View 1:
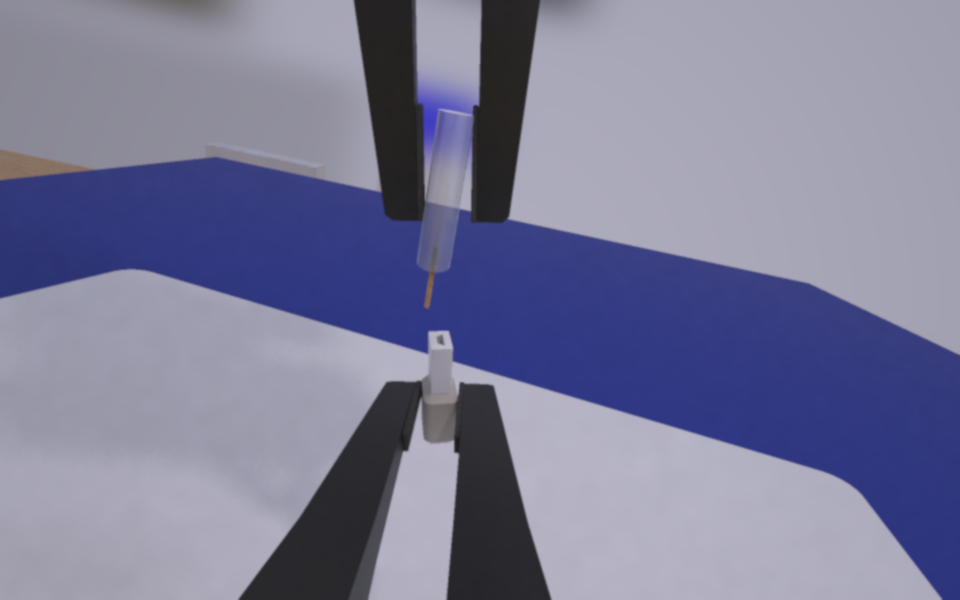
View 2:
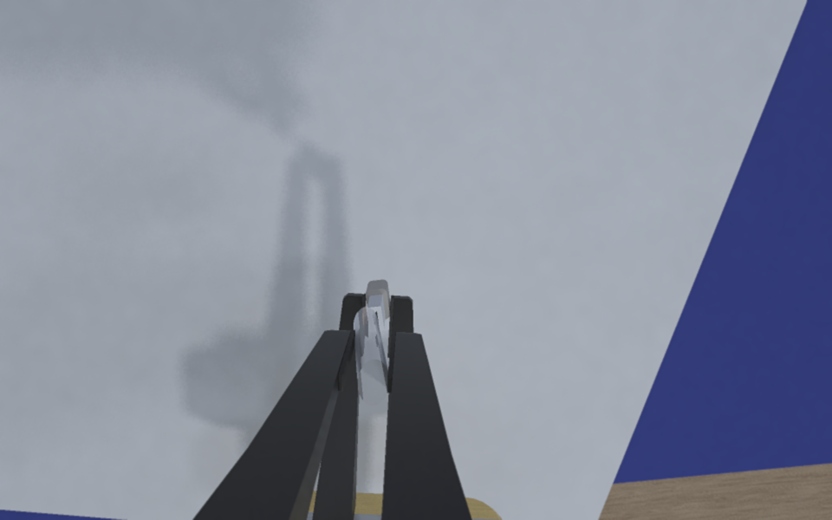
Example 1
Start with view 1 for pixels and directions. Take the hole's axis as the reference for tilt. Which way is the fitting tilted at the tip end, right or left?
Left
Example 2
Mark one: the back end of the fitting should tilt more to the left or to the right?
left
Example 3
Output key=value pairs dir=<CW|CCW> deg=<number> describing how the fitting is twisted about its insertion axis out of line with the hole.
dir=CW deg=9
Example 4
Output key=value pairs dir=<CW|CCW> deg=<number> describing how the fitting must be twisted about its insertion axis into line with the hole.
dir=CCW deg=9
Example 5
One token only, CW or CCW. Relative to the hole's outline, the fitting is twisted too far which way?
CW
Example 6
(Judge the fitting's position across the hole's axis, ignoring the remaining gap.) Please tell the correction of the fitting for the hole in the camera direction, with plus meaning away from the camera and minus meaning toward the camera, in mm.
-4.9 mm
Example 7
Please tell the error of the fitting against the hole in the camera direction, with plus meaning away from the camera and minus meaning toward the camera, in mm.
+4.9 mm
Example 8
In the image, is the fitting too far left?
Yes
